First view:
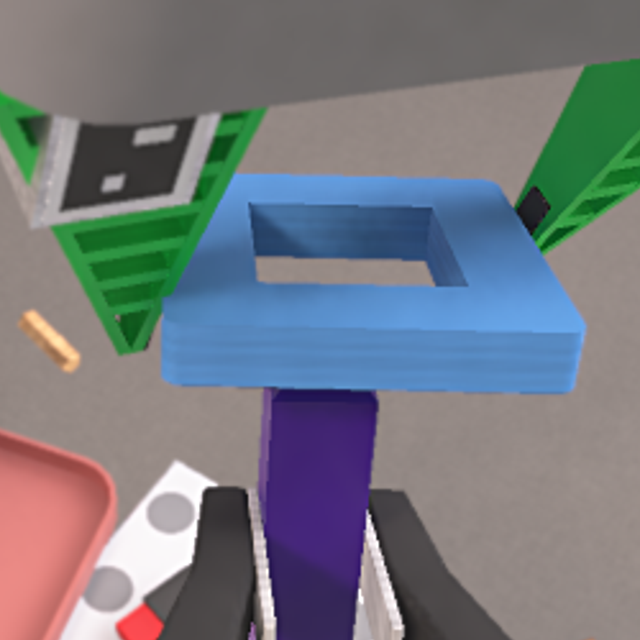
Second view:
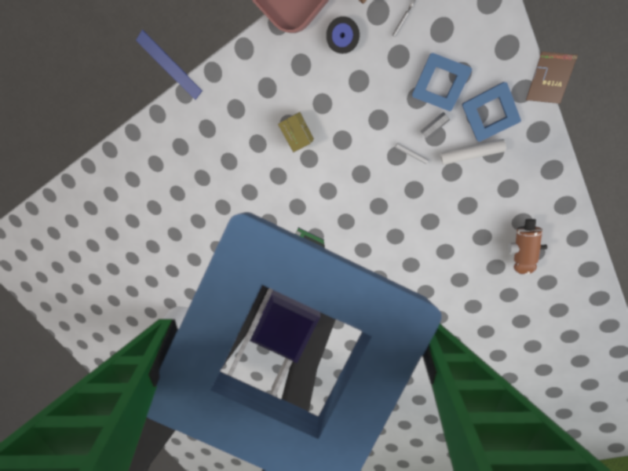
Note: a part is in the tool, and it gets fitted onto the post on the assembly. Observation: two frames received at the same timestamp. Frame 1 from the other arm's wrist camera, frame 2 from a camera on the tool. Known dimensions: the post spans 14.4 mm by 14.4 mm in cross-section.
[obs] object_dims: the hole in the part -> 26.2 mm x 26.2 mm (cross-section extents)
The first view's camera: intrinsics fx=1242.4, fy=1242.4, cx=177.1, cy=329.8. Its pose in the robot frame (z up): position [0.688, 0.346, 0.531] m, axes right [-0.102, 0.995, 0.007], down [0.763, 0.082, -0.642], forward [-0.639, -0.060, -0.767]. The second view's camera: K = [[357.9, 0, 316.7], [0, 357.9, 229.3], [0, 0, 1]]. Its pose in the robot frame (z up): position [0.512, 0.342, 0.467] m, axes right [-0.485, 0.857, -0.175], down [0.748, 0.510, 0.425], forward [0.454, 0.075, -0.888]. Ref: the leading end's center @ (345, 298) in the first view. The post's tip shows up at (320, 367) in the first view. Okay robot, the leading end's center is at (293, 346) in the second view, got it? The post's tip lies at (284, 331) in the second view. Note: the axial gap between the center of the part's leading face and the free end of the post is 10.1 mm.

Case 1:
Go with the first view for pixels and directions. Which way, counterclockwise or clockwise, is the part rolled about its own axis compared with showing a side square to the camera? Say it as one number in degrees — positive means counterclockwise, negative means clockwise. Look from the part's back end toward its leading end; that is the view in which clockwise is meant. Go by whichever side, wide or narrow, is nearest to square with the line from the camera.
9
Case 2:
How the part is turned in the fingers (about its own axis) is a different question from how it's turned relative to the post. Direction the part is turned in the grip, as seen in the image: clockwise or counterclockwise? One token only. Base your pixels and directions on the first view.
clockwise
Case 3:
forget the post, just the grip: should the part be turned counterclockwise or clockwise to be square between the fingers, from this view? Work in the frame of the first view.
counterclockwise
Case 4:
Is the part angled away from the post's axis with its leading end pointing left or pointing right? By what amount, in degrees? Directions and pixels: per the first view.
0 deg
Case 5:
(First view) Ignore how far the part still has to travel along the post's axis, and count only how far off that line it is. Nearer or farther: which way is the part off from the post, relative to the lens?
Farther
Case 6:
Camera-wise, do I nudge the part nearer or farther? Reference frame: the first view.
nearer
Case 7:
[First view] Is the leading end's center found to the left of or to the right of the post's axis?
Right
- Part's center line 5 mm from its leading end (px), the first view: (348, 265)
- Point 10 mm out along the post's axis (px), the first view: (326, 303)
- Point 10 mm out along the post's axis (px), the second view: (280, 346)
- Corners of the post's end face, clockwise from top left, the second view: (273, 301), (313, 321), (294, 359), (254, 340)
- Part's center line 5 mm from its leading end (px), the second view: (291, 356)
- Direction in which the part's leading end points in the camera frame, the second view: [0.00, -0.10, 1.00]
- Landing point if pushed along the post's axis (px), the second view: (295, 331)
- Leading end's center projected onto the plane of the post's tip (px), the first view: (339, 363)
